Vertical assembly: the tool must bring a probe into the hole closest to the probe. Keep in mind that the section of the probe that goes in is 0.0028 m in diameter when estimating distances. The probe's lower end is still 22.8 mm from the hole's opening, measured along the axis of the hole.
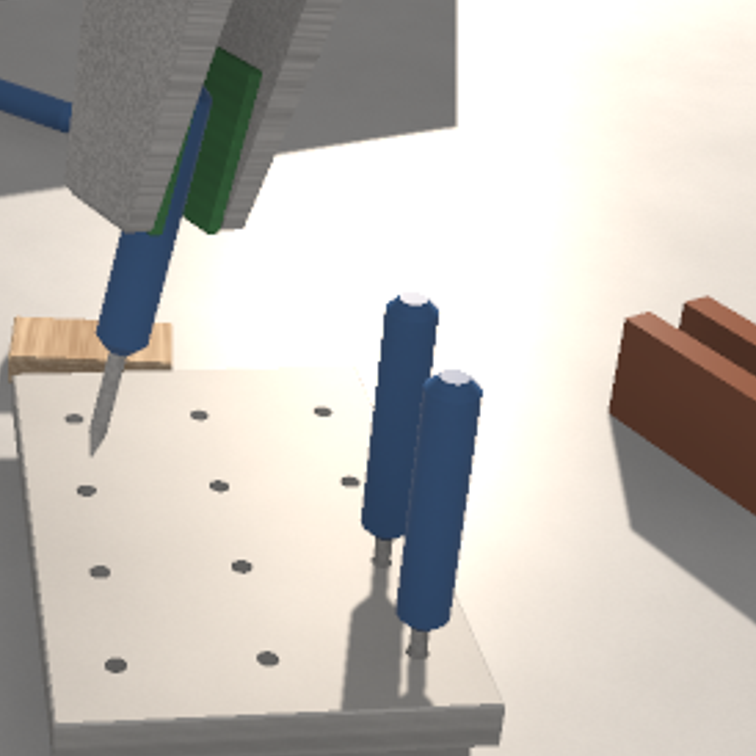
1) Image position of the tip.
(91, 456)
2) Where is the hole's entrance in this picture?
(100, 572)
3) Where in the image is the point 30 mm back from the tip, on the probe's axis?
(136, 282)
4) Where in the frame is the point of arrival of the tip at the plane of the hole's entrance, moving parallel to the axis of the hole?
(87, 574)
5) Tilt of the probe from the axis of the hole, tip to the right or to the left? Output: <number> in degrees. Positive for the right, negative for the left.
-11
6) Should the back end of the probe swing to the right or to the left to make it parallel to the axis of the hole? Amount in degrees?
left, 11°
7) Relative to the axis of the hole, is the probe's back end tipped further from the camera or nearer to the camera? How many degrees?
further, 6°
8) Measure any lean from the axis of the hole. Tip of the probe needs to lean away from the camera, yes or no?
Yes
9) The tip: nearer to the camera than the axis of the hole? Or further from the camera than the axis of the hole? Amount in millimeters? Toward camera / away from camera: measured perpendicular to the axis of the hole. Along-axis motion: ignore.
nearer, 0.8 mm
